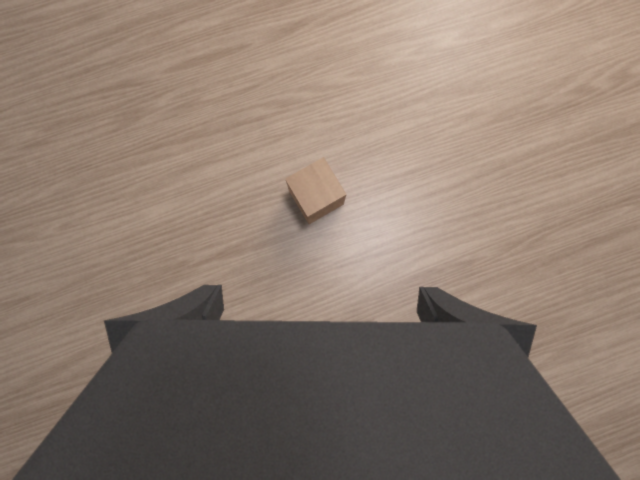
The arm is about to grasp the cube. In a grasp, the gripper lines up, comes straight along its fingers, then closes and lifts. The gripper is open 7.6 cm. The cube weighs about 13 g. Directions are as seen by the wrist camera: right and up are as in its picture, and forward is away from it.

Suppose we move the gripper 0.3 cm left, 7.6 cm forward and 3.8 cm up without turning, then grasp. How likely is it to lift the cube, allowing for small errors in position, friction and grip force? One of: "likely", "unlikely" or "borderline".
unlikely

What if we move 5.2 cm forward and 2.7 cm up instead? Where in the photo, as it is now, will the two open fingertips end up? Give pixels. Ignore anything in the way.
(248, 231) and (392, 232)

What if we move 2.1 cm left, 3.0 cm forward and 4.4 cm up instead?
(195, 194) and (356, 196)

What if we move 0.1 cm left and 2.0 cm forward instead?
(232, 290) and (403, 291)

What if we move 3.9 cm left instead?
(124, 297) and (318, 299)
